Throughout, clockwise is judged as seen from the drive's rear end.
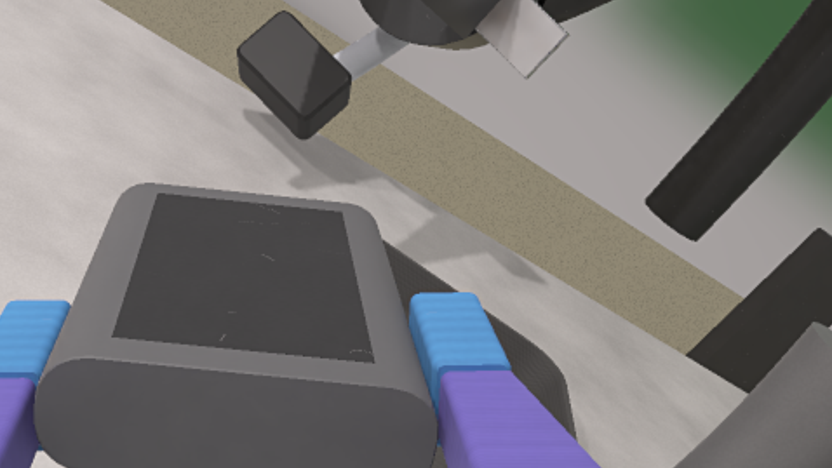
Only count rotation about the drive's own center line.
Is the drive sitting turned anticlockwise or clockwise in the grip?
Clockwise
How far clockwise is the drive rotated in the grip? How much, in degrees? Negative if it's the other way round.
7
